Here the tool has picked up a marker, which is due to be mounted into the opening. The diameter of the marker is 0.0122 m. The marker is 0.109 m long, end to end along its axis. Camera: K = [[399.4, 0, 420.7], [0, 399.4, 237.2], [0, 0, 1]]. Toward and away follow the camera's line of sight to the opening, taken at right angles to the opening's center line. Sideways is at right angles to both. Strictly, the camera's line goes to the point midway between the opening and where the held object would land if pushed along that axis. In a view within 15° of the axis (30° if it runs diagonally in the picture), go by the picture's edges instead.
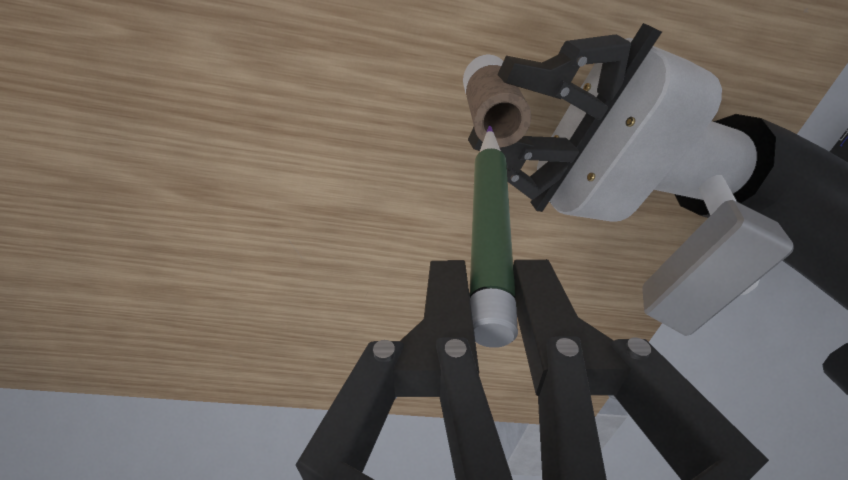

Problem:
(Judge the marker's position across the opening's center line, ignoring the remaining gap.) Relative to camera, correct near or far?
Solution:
Far
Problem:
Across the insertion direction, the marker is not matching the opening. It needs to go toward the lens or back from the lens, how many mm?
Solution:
Back from the lens, 5.5 mm.
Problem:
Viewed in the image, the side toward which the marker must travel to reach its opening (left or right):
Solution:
Right
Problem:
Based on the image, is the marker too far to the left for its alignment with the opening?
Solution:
Yes
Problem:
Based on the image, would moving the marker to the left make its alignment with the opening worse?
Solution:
Yes
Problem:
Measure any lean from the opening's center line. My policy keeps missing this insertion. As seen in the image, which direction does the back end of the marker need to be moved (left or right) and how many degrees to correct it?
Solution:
Right, 8 degrees
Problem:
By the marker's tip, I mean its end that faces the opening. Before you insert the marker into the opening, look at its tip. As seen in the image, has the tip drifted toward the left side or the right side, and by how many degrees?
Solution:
The right side, 8 degrees
